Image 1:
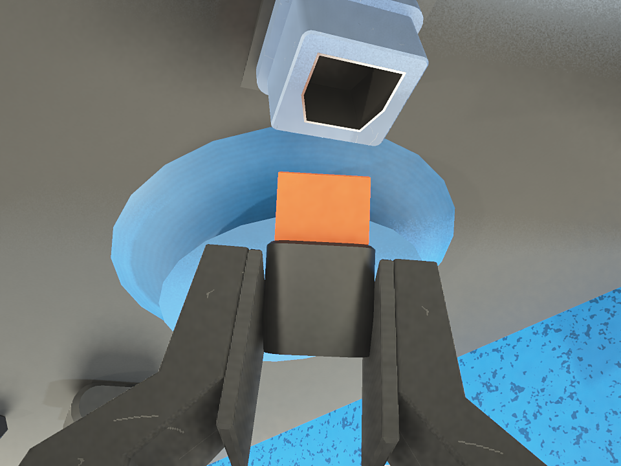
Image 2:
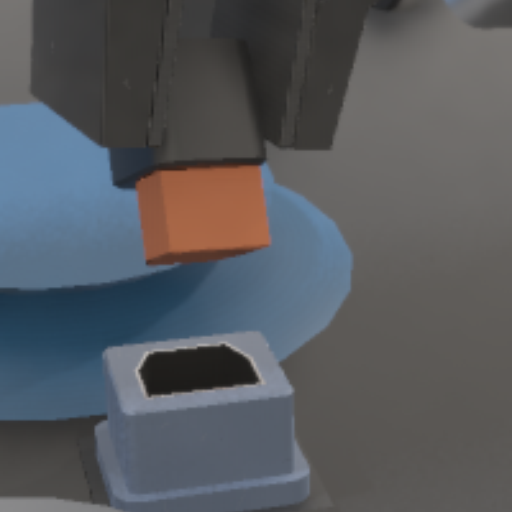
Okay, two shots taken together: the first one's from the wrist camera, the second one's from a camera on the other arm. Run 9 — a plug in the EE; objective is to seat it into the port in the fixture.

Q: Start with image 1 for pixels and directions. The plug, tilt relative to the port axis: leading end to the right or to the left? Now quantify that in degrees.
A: Right, 13°
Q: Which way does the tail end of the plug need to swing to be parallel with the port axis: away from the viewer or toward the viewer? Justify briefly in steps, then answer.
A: If it were straight, the plug would be seen about 50° from end-on
It's seen about 76° from end-on
Its tail end leans 76 - 50 = 26° away from the viewer, so its leading end points toward the viewer
So: Toward
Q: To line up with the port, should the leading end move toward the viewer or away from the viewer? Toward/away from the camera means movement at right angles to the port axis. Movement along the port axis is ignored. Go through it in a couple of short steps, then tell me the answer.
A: Image 1: leading end at [321, 183], port at [347, 96]
Image 2: leading end at [200, 257], port at [195, 369]
Let g be the gap along the axis, d the offset away from image 1's camera, and s the offset to the right in image 1
s ≈ -7.3 mm
In image 1 it looks 13.3 mm out along the axis: 0.66 g + 0.75 d + 0.04 s = 13.3
In image 2 it looks 15.8 mm out along the axis: 0.9 g + 0.34 d - 0.26 s = 15.8
Solving: g = 12.9 mm, d = 6.8 mm
So: Toward
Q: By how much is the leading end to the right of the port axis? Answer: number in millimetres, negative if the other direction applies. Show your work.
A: Leading end at [321, 183], port at [347, 96]
Gap along the axis ≈ 12.7 mm
Pushed straight in, it lands at [313, 133]
Its miss has a component of 39.6 px to the left
Scale that way ≈ 5.4 px/mm
Offset = 39.6 / 5.4 = 7.3 mm
So: -7.3
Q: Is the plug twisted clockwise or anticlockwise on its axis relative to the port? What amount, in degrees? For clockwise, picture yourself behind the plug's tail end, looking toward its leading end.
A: Anticlockwise, 17°
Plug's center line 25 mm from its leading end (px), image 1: [315, 326]
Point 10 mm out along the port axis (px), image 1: [356, 136]
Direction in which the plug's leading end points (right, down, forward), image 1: [0.04, -0.99, 0.14]
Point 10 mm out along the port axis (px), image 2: [192, 303]
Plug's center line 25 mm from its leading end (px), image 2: [177, 82]
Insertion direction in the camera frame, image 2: [-0.01, 0.91, 0.42]
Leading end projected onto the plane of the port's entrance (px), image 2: [204, 338]
